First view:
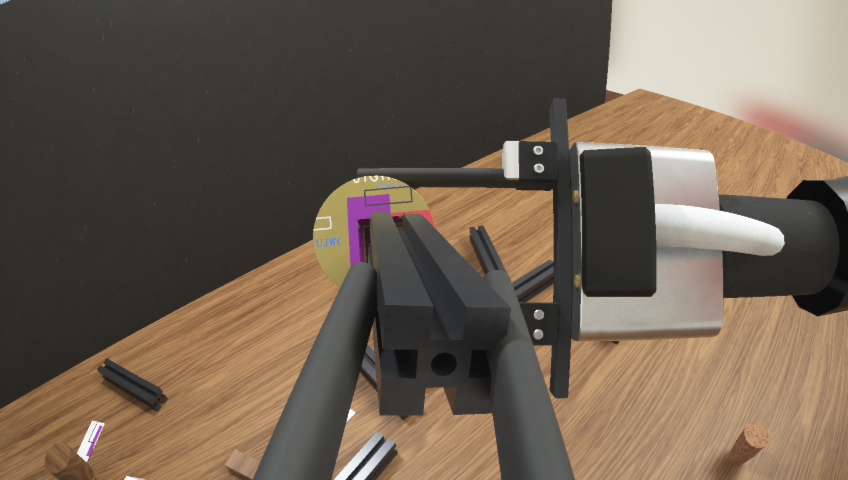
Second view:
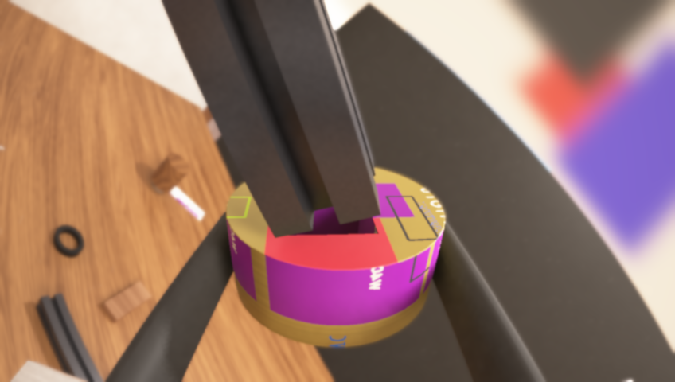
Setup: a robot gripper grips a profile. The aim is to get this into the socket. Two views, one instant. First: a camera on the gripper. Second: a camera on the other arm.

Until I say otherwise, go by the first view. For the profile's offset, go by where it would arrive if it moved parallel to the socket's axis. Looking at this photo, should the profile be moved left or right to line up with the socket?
It should be moved left.
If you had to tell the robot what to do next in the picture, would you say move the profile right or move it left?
I'd say move it left.
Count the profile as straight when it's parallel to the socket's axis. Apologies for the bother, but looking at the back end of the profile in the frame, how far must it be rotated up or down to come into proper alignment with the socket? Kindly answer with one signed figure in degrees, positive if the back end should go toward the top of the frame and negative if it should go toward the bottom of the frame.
+20°
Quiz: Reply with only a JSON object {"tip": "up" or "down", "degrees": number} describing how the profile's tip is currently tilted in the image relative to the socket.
{"tip": "up", "degrees": 20}
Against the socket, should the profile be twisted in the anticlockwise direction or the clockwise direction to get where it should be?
anticlockwise
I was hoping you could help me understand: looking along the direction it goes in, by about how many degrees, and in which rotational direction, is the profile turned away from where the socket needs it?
8° clockwise
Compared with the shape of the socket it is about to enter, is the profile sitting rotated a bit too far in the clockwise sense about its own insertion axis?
Yes
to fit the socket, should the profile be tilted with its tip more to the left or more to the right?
right
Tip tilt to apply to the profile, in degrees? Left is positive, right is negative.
-8°
